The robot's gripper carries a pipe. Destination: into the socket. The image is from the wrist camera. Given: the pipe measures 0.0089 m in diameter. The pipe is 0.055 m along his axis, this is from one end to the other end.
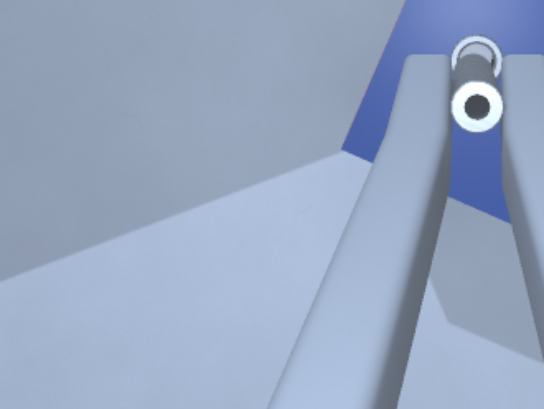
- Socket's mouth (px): [476, 61]
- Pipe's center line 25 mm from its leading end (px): [474, 86]
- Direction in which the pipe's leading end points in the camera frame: [-0.01, -0.13, 0.99]
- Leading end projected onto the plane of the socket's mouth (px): [472, 61]
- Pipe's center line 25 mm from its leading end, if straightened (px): [473, 83]
